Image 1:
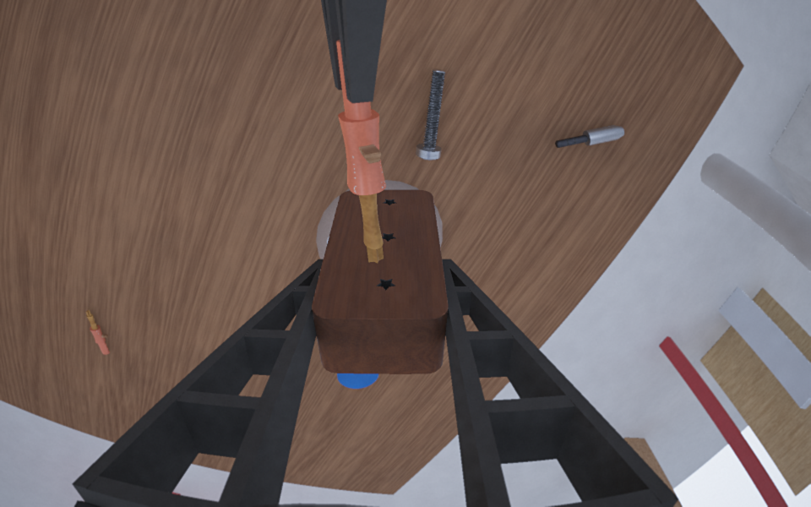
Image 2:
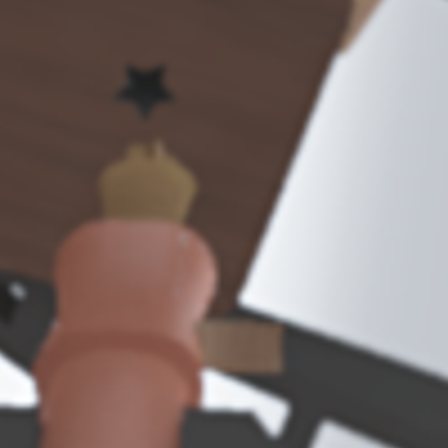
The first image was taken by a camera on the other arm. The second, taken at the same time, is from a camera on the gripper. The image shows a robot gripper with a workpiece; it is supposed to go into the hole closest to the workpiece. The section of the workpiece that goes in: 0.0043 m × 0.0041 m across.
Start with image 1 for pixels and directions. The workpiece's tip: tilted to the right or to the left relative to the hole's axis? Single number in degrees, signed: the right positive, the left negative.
+4.1
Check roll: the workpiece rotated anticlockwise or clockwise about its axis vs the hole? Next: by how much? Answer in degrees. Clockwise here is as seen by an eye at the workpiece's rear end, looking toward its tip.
18.5° anticlockwise
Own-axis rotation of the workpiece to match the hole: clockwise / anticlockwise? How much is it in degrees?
18.5° clockwise
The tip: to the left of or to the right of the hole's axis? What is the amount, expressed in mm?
2.7 mm left
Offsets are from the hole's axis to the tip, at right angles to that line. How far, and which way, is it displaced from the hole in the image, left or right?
2.7 mm left
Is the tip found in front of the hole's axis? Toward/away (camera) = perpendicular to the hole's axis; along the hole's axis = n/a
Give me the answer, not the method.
yes
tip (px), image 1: (375, 259)
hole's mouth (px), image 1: (386, 283)
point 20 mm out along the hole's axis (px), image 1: (384, 223)
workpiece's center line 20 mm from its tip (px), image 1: (367, 192)
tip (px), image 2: (150, 158)
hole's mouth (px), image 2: (144, 89)
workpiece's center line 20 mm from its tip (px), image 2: (136, 260)
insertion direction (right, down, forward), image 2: [-0.01, -0.41, 0.91]
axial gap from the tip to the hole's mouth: 9.9 mm
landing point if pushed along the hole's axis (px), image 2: (153, 122)
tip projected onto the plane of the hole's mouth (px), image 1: (376, 287)
